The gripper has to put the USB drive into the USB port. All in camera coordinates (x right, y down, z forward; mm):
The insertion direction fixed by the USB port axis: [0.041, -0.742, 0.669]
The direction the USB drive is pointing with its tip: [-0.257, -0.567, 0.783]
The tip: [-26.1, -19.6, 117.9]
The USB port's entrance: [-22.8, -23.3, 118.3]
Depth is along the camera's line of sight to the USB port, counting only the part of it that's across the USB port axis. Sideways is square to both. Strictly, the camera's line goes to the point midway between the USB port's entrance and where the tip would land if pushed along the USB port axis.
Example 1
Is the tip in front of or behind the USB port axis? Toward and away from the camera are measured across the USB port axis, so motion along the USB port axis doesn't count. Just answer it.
Behind
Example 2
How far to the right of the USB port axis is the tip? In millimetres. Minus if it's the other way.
-2.2
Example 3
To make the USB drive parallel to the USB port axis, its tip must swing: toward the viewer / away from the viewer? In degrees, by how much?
18° toward
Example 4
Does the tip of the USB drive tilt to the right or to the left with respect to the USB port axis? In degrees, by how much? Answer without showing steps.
12° left
